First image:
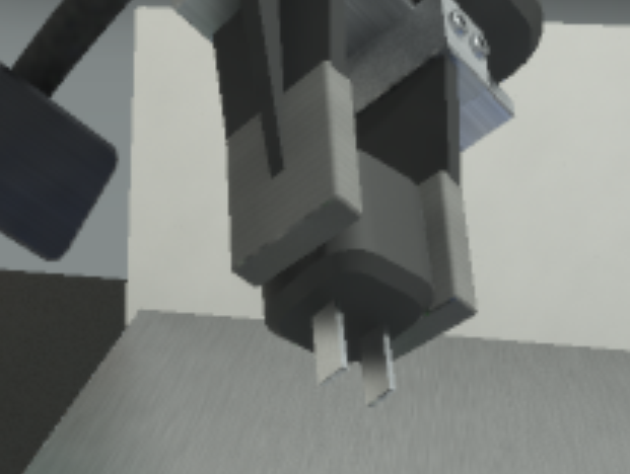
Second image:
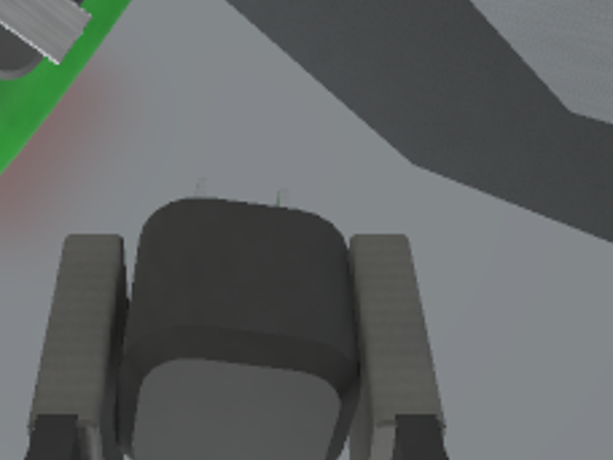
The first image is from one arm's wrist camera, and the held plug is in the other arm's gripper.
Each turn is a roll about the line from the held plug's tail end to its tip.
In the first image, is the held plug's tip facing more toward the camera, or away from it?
toward
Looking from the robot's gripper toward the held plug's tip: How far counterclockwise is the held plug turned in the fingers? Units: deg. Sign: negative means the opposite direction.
-8.7
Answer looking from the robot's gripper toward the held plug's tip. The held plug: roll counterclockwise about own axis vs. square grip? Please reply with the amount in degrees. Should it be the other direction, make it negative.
-8.7
